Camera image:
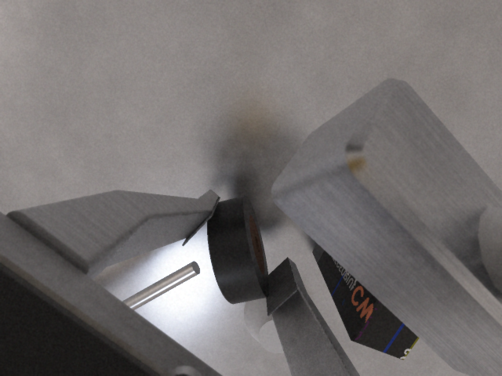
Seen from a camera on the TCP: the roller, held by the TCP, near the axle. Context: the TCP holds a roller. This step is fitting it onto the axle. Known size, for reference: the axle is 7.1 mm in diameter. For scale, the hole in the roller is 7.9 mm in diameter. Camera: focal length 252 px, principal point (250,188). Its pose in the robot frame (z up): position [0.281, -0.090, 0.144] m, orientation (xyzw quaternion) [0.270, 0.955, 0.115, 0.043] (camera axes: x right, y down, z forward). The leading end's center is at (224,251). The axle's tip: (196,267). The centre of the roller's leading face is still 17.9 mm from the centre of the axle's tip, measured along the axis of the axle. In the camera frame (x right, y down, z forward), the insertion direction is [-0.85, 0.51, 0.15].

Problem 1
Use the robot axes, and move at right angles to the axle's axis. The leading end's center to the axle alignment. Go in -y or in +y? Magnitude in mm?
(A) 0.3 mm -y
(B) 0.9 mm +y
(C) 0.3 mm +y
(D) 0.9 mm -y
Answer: B

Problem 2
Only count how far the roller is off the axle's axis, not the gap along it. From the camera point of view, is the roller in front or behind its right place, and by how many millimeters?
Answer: In front, 1.9 mm

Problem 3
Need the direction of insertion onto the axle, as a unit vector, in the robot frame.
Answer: [1.00, 0.00, 0.00]

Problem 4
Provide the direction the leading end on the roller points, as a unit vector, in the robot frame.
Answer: [0.96, -0.29, -0.03]

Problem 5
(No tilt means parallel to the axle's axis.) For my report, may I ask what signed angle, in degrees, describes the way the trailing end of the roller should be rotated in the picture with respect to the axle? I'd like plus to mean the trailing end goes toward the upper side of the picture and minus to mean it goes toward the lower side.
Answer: +16°

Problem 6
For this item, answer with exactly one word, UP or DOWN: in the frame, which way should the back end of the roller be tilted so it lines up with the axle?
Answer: UP

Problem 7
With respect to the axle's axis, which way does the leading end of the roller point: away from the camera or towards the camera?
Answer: Towards

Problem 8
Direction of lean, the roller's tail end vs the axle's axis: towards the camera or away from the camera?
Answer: Away
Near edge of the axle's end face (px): (193,269)
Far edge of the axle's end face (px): (199,265)
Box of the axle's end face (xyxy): [191, 260, 200, 274]
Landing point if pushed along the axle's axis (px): (194,268)
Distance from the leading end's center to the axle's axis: 1.9 mm
